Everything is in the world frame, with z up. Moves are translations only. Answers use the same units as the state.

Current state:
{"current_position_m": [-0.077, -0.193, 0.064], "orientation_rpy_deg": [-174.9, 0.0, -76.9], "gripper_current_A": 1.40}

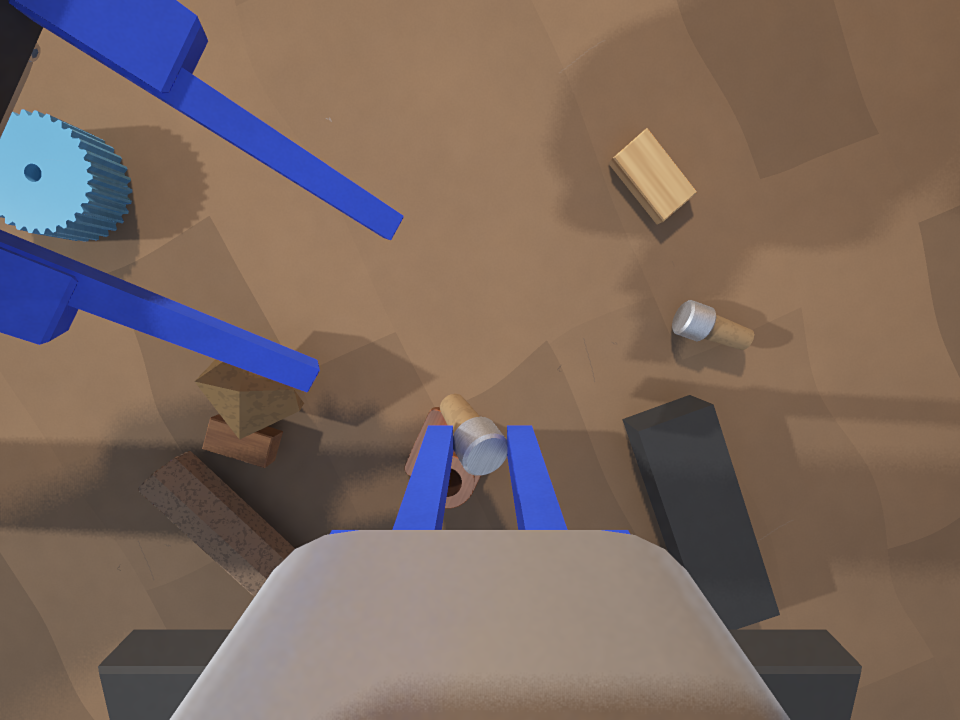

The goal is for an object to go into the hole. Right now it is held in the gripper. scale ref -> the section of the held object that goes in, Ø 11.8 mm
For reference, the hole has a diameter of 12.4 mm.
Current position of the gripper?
[-0.077, -0.193, 0.064]
